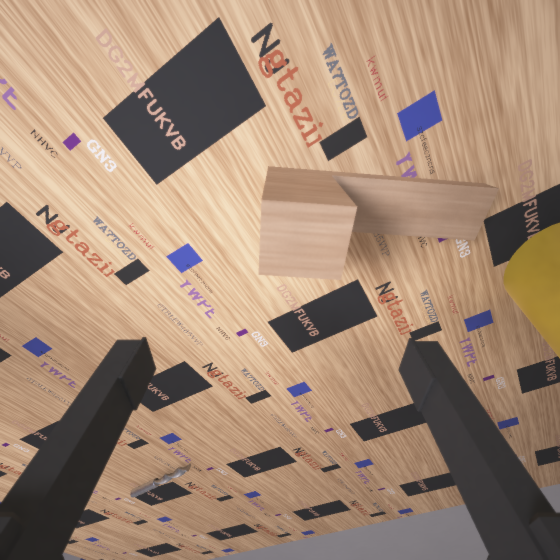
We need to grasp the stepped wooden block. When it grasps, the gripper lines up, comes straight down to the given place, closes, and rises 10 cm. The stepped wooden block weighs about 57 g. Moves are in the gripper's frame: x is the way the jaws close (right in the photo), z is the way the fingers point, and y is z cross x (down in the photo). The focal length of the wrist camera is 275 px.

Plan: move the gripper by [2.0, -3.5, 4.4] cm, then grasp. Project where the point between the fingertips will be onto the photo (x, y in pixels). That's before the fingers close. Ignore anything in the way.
[325, 218]

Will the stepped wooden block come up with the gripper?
Yes.
